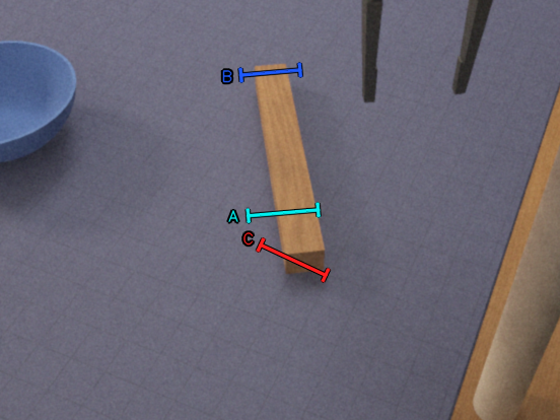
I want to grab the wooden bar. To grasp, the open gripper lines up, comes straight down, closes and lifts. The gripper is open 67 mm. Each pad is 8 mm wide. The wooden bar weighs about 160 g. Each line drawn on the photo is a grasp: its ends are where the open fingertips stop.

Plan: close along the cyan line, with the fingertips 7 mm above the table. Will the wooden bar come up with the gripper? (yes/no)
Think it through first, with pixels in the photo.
Open fingertips: (248, 215) and (318, 209)
Way in: clear.
The fingers overlap it by 22 mm from their tips.
Width at the pads: 34 mm
Once gripped, the pads press on it head-on.
Weight: about 160 g
Center of mass: (285, 158), 66 mm horizontally from the middle of where it's gripped
The pads can hold that.
Answer: yes
